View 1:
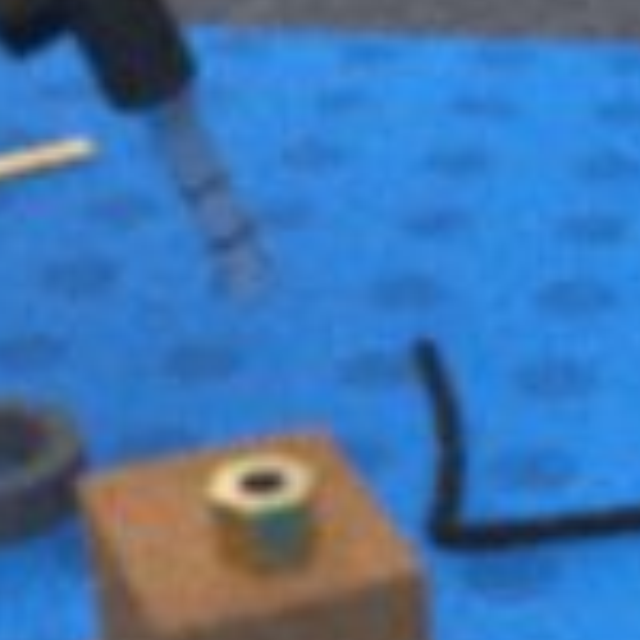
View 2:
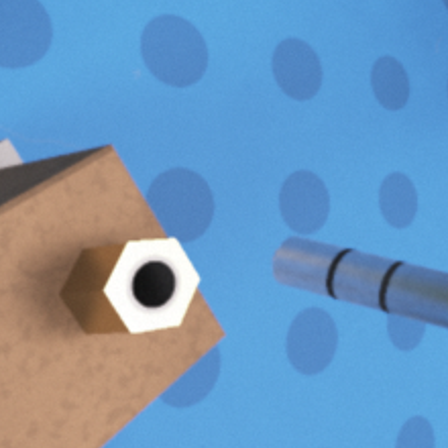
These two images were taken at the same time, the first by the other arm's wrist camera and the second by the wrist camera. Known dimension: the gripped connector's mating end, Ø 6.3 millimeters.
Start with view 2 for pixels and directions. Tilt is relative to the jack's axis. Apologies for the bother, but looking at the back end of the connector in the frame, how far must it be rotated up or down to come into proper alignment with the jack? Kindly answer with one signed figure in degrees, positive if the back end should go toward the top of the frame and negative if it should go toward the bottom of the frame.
+16.7°
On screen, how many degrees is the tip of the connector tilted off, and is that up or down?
16.7°, up
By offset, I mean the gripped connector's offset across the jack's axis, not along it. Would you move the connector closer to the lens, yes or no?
No
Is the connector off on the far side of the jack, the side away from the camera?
No
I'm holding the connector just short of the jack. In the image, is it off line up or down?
up
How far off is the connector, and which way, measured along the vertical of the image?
2 mm toward the top
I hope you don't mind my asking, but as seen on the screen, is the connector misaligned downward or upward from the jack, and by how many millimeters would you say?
Upward, 2 mm
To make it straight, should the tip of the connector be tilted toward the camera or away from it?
The tip should be tilted 10.3° away from the camera.
